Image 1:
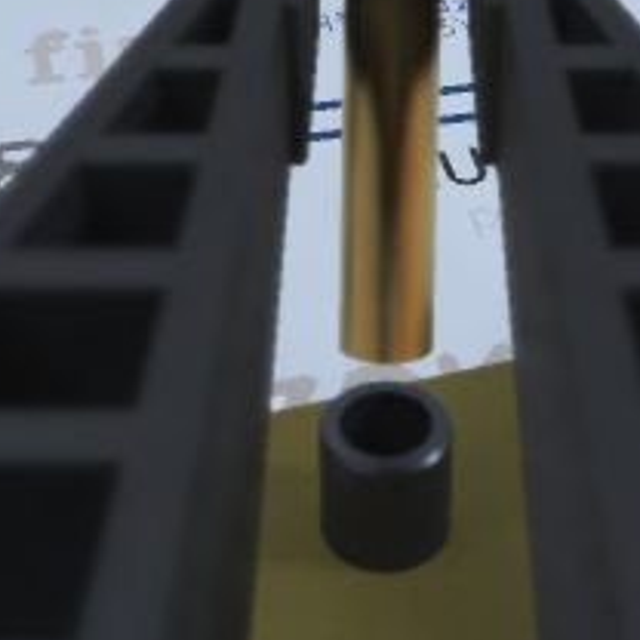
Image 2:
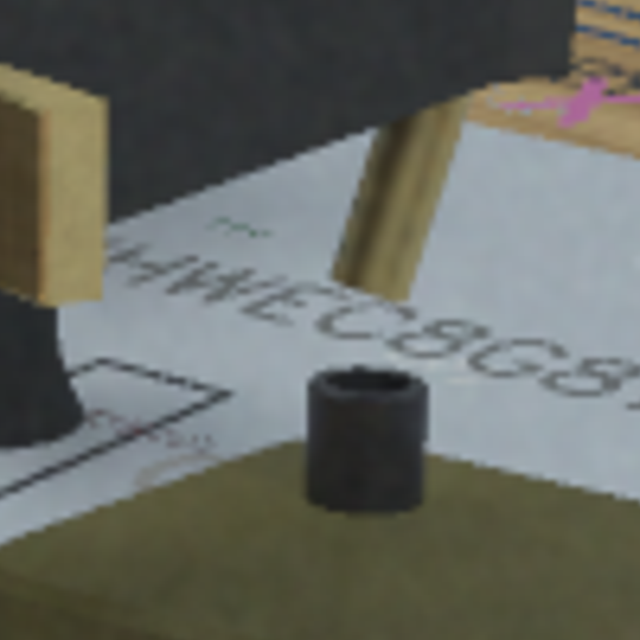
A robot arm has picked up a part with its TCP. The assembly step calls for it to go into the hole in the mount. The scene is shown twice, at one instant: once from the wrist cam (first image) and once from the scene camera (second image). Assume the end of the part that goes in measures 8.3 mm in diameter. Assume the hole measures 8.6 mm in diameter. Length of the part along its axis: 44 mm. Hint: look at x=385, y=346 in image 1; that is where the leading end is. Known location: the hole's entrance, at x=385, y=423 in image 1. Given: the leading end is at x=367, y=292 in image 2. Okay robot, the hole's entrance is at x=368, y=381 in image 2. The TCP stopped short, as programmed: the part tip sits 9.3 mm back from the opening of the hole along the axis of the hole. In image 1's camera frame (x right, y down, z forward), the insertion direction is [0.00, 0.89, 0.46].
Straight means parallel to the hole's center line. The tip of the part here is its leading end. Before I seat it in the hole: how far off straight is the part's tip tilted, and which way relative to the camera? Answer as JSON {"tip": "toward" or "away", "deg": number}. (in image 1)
{"tip": "toward", "deg": 19}

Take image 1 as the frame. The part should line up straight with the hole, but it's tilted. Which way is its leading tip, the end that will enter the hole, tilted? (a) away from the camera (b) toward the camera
b

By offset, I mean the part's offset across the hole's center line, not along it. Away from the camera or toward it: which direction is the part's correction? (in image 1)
Away from the camera.

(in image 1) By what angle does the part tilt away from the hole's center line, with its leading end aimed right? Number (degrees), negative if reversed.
-1

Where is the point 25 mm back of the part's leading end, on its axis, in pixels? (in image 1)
x=391, y=65

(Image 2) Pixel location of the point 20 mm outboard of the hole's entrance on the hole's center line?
x=376, y=187

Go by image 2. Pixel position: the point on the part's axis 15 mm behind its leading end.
x=412, y=148

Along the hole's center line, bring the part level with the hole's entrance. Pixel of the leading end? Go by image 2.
x=364, y=382

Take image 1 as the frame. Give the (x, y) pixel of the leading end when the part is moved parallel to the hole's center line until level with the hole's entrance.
x=386, y=428
